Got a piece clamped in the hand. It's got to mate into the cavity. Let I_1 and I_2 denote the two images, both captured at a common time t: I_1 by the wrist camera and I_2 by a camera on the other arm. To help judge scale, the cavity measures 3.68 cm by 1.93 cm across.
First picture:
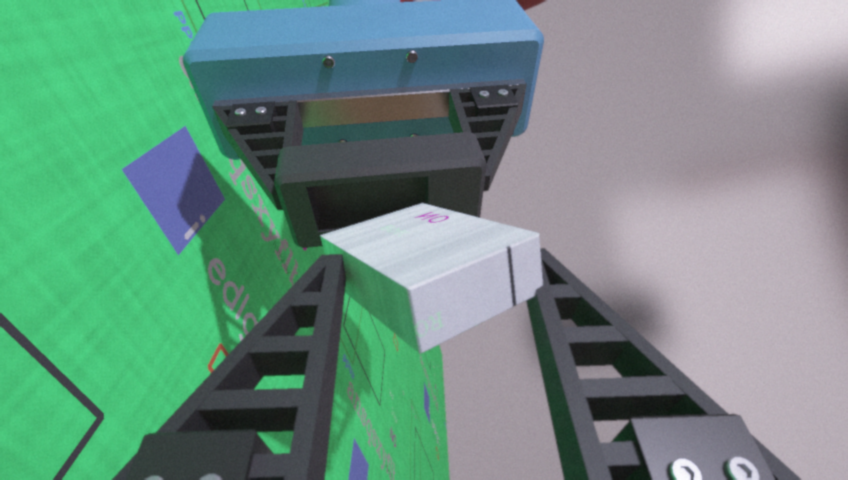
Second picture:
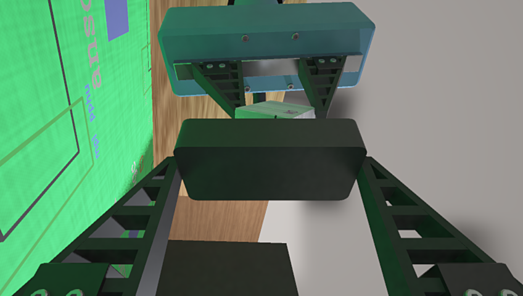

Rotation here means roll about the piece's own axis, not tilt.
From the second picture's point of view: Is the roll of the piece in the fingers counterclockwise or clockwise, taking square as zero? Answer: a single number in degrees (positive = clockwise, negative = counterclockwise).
+9
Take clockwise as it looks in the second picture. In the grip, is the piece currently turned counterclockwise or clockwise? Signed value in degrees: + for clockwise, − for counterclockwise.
+9
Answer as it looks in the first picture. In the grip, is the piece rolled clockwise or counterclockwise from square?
counterclockwise
